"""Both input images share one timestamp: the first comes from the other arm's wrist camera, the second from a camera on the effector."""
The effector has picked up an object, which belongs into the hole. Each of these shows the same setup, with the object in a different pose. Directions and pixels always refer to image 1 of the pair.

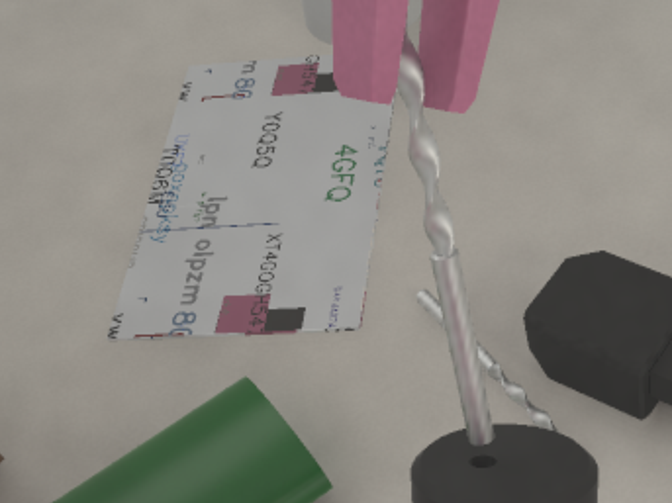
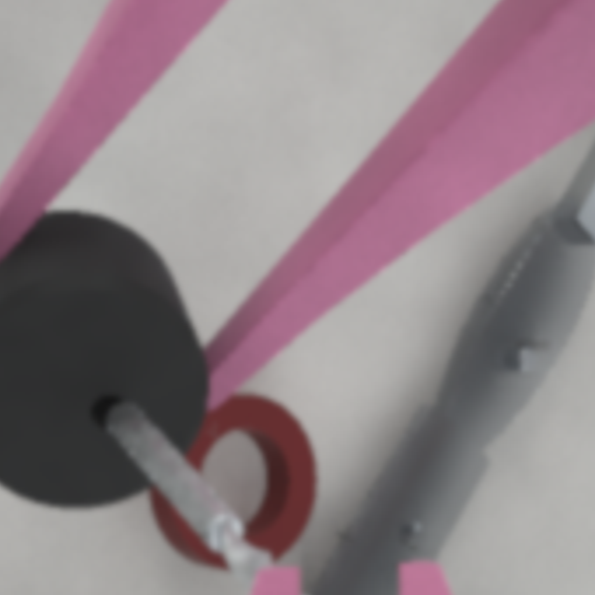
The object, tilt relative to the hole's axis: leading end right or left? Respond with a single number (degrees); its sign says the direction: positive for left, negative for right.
-9
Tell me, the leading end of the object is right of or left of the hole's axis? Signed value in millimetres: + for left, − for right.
+0.1
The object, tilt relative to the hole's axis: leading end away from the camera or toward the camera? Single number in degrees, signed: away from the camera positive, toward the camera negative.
+8
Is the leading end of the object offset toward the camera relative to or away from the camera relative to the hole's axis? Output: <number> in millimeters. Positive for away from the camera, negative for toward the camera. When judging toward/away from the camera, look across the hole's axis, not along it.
-1.2
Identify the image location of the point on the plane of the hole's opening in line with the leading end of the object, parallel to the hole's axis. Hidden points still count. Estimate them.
[482, 466]
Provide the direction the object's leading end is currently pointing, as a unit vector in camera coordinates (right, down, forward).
[0.15, 0.80, 0.58]
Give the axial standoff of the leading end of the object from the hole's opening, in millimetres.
3.6 mm

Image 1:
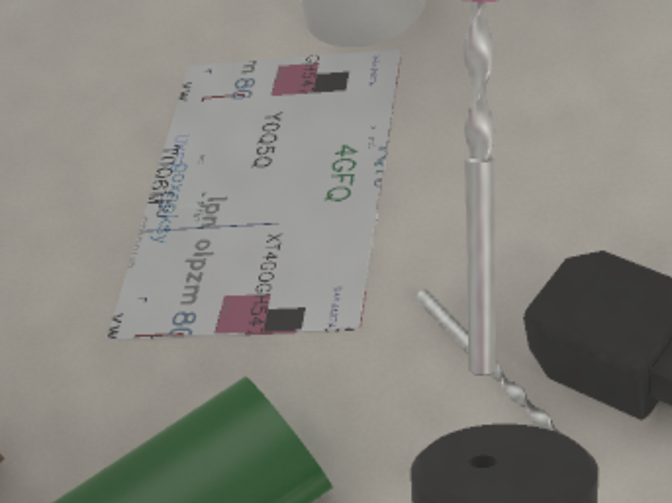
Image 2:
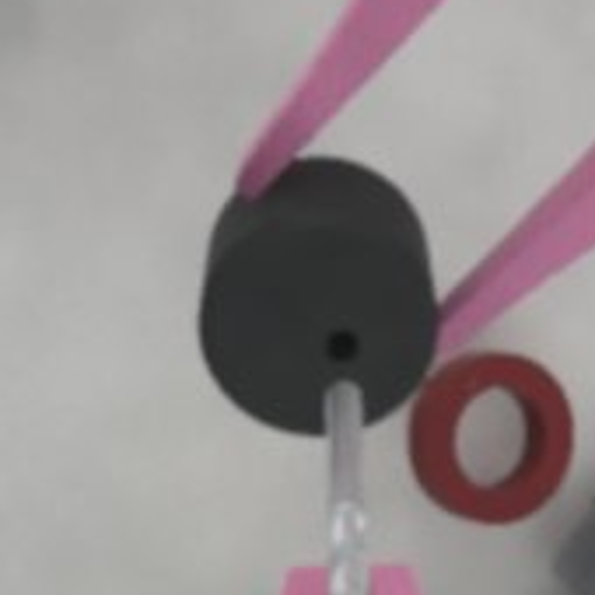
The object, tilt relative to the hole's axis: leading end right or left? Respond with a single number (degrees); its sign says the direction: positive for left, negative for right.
0
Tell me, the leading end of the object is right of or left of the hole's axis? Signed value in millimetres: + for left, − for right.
0.0
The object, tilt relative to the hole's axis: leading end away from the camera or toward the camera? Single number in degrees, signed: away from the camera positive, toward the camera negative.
0
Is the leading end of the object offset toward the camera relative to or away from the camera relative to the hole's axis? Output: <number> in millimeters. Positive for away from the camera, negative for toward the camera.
0.0
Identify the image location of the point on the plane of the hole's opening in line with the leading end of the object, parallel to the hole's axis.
[482, 461]
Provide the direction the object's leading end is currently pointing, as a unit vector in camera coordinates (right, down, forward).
[0.00, 0.88, 0.47]
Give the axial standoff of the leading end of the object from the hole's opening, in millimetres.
11.9 mm
